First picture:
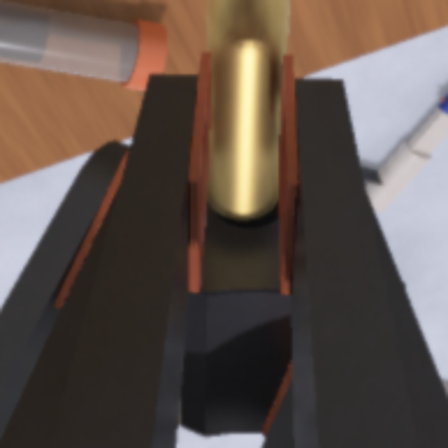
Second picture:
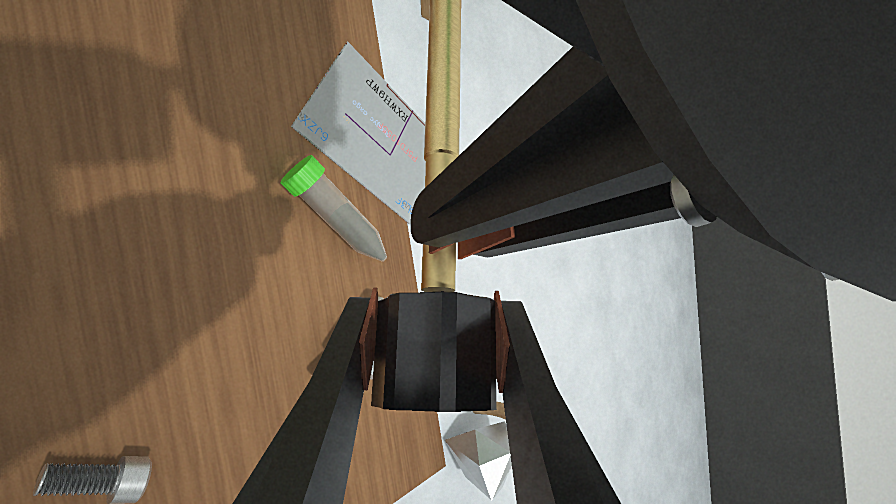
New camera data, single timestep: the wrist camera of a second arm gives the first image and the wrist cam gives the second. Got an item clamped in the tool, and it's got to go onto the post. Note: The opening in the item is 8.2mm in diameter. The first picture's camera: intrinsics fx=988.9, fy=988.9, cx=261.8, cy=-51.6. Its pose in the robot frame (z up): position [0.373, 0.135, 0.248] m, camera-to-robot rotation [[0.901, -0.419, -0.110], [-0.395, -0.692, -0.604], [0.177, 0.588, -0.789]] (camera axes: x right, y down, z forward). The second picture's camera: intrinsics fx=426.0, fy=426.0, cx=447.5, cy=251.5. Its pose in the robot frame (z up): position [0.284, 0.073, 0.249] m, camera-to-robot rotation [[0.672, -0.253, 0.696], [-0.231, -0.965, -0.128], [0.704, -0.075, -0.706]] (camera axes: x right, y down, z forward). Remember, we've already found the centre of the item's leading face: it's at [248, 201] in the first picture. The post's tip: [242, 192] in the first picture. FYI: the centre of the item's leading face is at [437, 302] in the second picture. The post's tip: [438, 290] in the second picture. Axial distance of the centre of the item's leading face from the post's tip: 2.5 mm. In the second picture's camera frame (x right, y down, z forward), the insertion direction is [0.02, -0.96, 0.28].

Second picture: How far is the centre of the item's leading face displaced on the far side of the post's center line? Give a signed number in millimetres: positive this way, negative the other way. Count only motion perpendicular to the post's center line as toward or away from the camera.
1.5
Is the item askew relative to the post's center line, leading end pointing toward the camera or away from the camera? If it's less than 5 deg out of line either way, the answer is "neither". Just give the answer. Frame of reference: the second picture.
neither
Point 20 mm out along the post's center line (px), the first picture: [237, 318]
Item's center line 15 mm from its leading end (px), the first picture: [244, 295]
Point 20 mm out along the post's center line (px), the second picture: [435, 381]
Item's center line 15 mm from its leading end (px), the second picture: [435, 369]
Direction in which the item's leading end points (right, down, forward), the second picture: [0.02, -0.96, 0.28]
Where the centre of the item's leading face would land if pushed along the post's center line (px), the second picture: [437, 291]
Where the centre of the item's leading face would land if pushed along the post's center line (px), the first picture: [249, 184]
